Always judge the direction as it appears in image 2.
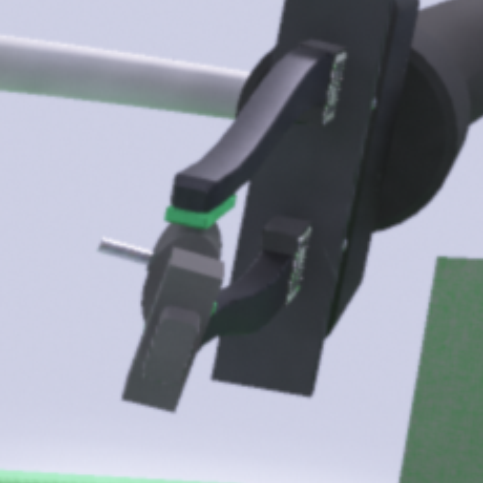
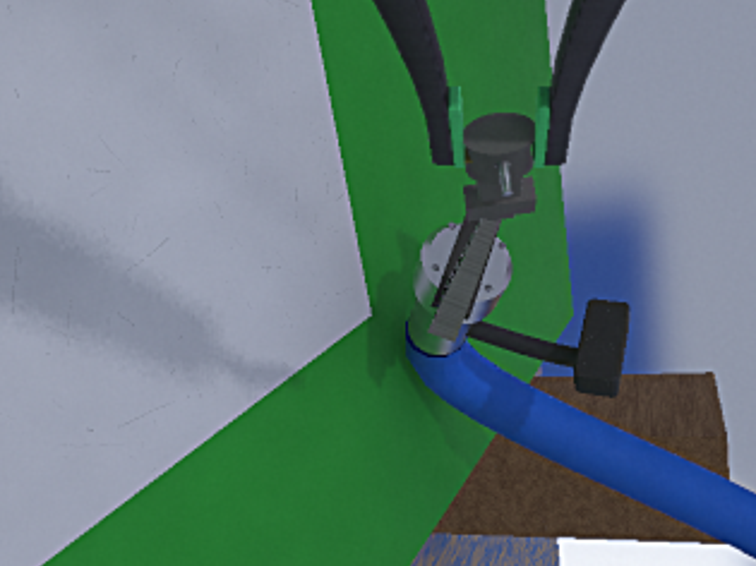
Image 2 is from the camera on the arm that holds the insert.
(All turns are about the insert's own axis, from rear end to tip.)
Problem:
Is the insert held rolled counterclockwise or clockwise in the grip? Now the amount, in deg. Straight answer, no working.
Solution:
Counterclockwise, 8.4°

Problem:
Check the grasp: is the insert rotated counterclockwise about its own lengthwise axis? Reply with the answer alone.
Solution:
Yes
